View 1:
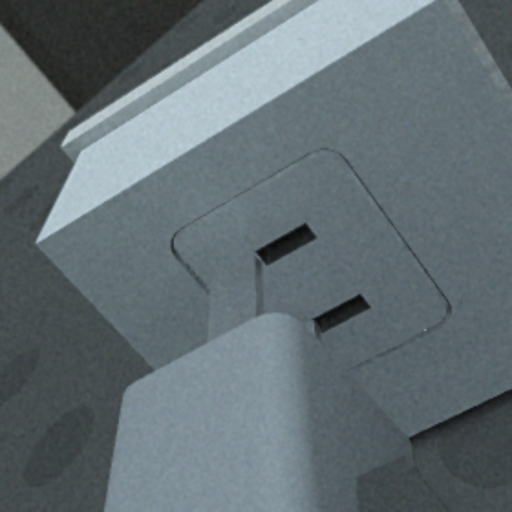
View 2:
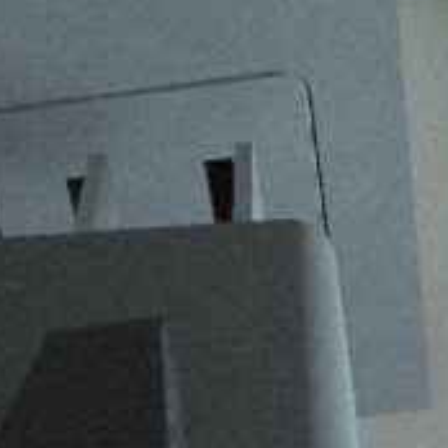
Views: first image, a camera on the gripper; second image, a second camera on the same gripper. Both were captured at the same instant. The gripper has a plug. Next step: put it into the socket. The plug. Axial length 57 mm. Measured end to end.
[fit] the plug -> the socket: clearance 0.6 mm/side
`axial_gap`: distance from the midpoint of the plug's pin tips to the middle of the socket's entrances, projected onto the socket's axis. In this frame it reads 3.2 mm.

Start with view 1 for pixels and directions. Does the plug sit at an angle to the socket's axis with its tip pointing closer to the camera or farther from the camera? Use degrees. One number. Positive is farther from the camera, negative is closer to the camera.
-5
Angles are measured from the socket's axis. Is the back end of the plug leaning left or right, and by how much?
Right, 2°
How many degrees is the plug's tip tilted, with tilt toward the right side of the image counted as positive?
-2°
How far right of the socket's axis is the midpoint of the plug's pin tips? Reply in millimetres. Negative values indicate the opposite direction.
-5.9
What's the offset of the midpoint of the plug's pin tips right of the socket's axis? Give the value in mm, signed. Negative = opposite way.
-5.9
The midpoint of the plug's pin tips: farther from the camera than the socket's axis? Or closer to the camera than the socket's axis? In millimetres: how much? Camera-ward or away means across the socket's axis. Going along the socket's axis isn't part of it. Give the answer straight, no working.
farther, 0.5 mm
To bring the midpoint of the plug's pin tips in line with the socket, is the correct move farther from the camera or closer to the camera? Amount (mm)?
closer, 0.5 mm
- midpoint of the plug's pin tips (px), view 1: (266, 301)
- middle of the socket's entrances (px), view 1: (314, 279)
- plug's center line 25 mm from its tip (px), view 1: (275, 499)
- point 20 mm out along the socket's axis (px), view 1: (323, 407)
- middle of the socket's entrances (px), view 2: (154, 199)
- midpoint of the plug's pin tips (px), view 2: (176, 174)
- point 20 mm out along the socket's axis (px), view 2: (156, 389)
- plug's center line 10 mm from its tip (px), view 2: (167, 261)
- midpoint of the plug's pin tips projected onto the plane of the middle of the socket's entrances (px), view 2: (175, 150)
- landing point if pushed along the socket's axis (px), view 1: (266, 284)
